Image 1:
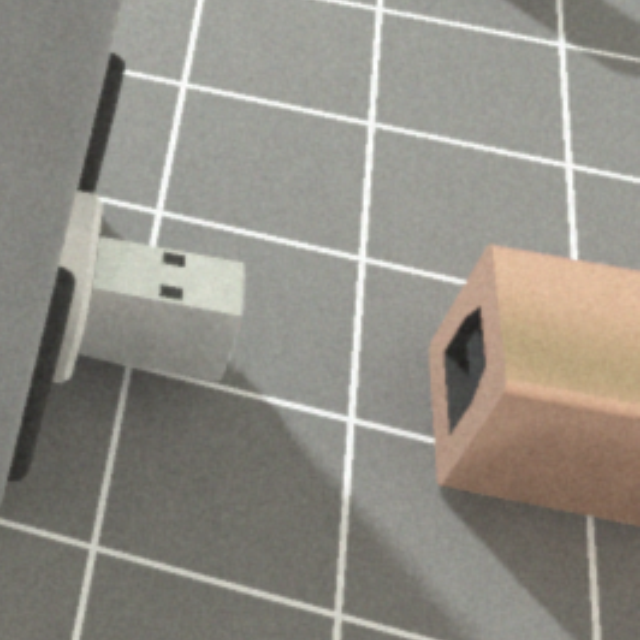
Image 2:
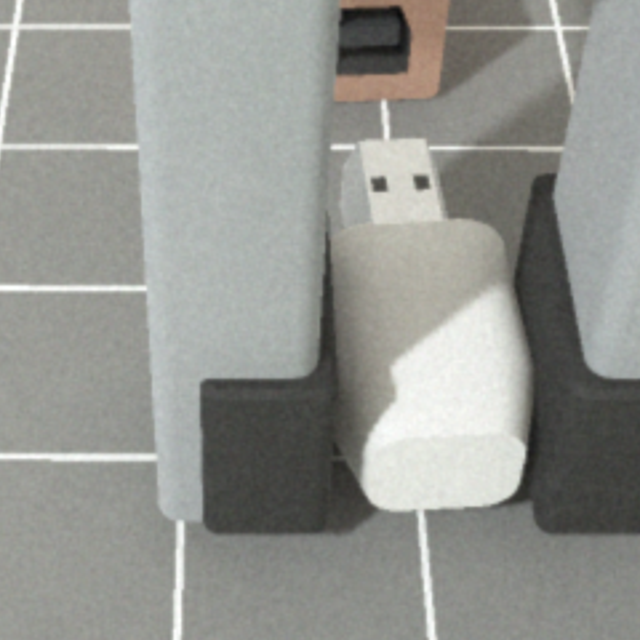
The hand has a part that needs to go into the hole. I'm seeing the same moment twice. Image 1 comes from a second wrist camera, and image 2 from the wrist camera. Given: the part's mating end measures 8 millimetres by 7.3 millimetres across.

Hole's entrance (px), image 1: [464, 365]
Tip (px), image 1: [233, 317]
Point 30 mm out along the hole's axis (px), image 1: [85, 292]
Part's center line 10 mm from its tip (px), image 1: [110, 294]
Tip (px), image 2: [388, 169]
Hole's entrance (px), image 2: [365, 41]
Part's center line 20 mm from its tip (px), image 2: [420, 342]
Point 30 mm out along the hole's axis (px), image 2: [409, 270]
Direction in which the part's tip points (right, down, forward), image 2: [-0.06, -0.75, 0.65]
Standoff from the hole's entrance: 18.0 mm
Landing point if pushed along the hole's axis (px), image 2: [363, 40]
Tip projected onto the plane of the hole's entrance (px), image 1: [465, 361]
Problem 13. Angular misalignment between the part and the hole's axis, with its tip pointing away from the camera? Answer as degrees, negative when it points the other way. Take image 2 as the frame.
0
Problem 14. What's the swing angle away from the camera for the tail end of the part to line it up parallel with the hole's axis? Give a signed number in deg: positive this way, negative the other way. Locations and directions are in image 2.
0
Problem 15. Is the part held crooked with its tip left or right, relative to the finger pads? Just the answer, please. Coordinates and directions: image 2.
Left
